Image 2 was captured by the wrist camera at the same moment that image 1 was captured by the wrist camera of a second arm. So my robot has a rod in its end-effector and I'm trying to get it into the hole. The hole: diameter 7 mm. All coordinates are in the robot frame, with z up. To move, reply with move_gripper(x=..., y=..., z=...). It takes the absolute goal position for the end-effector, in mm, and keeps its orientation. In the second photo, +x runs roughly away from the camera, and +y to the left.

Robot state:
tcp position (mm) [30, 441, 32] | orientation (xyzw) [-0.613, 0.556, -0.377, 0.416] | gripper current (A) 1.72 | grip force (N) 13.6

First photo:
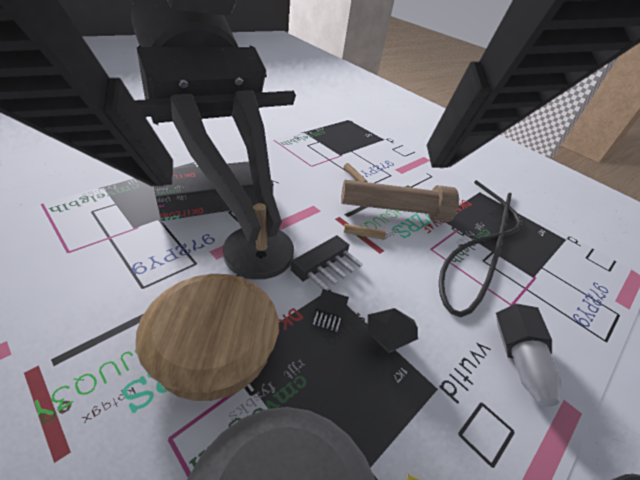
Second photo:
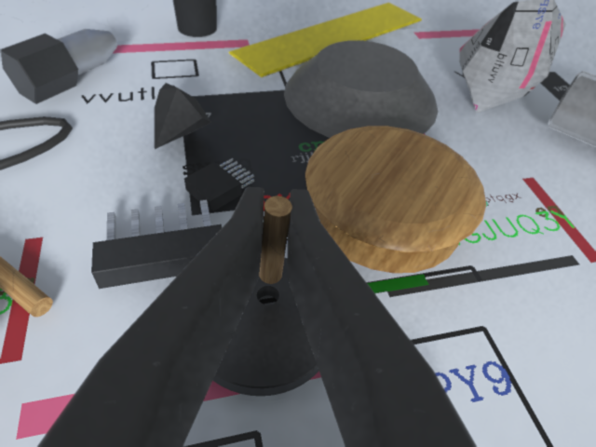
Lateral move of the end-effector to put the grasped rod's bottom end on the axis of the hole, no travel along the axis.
move_gripper(x=28, y=441, z=32)
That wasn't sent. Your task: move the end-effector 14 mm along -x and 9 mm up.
move_gripper(x=16, y=441, z=41)
